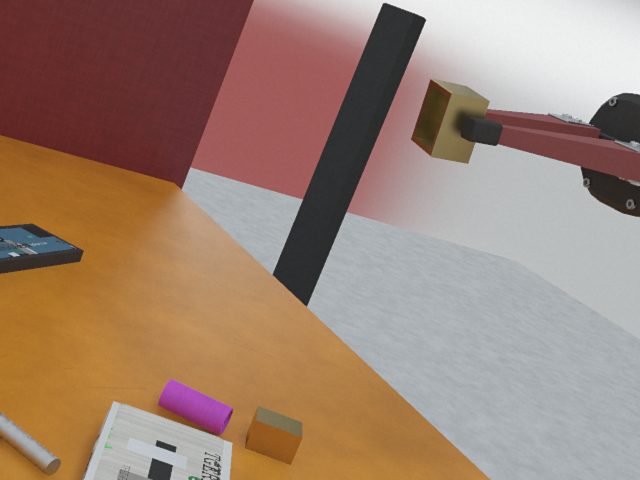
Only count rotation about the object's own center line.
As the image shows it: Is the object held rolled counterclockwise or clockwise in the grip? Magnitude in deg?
5° clockwise
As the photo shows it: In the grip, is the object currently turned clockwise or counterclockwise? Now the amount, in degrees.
5° clockwise
